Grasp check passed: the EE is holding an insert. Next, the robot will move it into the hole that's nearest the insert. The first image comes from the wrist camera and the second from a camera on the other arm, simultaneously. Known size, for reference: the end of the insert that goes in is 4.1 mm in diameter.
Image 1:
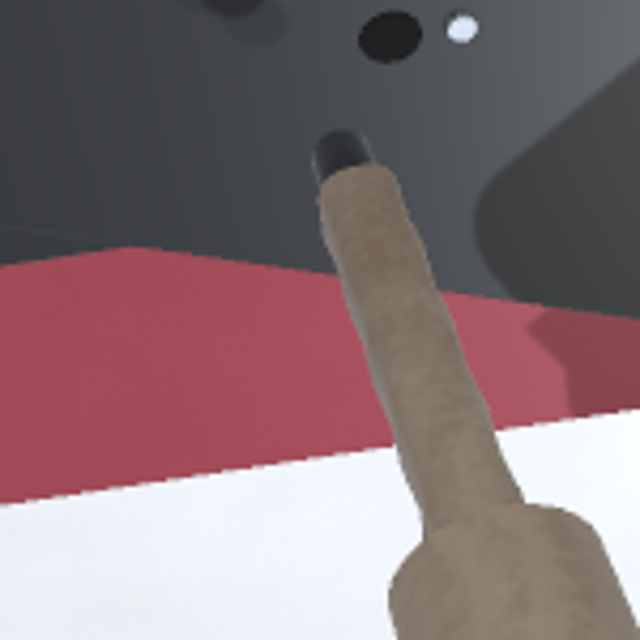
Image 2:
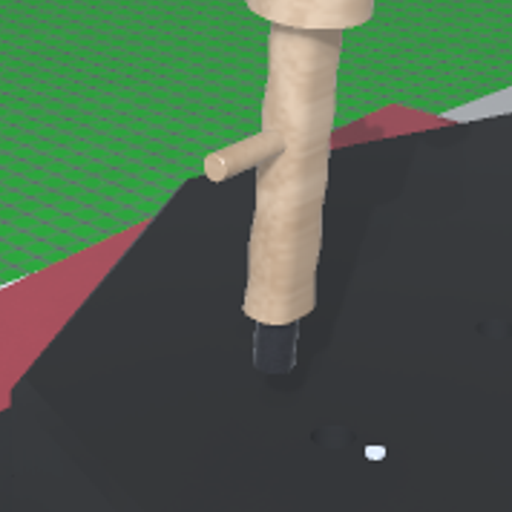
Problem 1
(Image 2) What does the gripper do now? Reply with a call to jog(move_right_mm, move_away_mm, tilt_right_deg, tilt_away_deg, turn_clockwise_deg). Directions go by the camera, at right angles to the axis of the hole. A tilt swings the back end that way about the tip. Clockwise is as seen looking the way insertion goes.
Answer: jog(6.0, -0.3, -5, 2, 0)
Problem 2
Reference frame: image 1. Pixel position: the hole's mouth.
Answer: (390,37)
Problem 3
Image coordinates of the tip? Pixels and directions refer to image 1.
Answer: (339,152)
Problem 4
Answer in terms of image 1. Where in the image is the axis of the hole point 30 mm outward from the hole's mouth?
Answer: (473,339)
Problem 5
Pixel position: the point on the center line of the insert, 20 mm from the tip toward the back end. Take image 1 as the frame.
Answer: (412,353)
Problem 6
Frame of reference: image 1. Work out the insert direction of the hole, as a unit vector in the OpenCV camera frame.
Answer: [-0.09, -0.60, 0.80]
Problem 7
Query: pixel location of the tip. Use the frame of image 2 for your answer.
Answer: (273,363)
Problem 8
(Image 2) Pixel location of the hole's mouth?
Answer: (333,436)
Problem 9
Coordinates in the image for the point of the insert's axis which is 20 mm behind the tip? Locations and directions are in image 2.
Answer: (291,178)
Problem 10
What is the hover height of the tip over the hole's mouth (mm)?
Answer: 7.6
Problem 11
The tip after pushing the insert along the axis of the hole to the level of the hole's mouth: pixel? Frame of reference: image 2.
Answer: (272,433)
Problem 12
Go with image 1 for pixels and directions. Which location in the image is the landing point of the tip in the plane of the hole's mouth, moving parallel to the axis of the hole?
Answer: (324,85)
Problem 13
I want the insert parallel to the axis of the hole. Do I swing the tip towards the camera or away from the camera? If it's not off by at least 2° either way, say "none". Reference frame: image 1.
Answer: none
